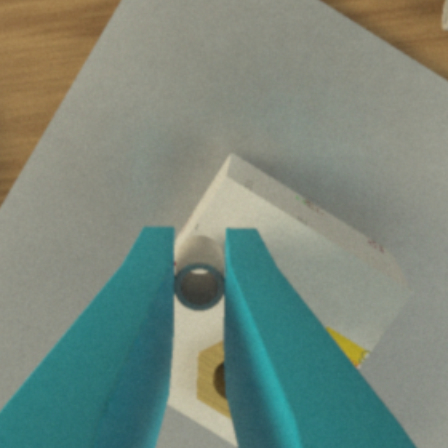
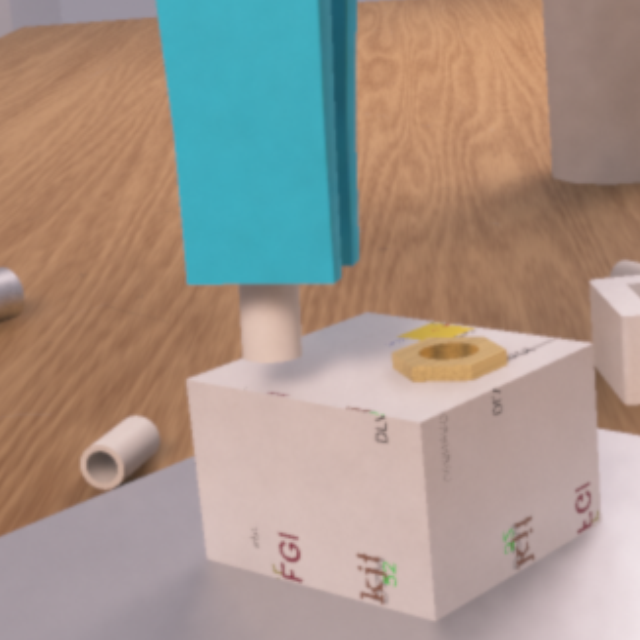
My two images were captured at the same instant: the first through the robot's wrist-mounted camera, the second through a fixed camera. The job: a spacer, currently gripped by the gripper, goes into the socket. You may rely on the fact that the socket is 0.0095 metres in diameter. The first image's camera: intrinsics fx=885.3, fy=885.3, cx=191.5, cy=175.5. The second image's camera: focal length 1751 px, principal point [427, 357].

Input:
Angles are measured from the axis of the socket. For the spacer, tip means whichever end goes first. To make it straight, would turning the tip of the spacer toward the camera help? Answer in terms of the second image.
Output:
No
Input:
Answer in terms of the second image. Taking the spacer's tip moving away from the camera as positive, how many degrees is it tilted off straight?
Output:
-3.3°
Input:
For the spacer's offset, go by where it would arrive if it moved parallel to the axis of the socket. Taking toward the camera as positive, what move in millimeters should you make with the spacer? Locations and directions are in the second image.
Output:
-2 mm
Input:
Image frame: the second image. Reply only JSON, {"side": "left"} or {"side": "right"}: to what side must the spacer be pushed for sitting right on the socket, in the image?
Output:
{"side": "right"}
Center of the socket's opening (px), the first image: [235, 380]
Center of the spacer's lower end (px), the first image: [199, 257]
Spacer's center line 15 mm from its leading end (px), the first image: [199, 282]
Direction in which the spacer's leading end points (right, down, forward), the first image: [0.01, -0.21, 0.98]
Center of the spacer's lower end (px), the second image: [272, 355]
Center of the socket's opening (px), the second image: [448, 351]
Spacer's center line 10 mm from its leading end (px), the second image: [269, 292]
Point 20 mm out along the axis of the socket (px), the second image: [439, 226]
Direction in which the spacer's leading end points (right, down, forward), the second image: [0.03, 0.97, 0.22]
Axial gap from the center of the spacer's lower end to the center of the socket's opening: 2 mm
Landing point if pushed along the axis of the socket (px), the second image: [274, 370]
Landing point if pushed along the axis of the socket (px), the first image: [200, 254]
